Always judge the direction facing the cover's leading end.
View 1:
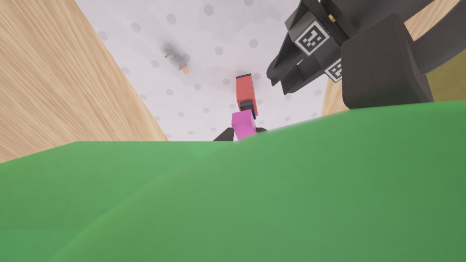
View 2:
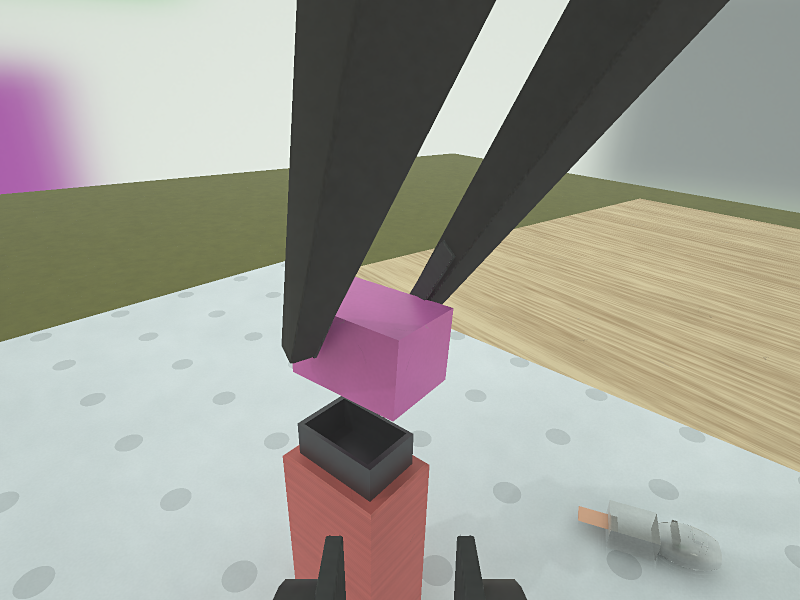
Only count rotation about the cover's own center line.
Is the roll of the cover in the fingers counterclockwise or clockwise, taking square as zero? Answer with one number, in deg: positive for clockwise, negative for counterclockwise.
17.9
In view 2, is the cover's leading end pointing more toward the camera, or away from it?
Away
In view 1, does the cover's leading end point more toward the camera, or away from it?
Away
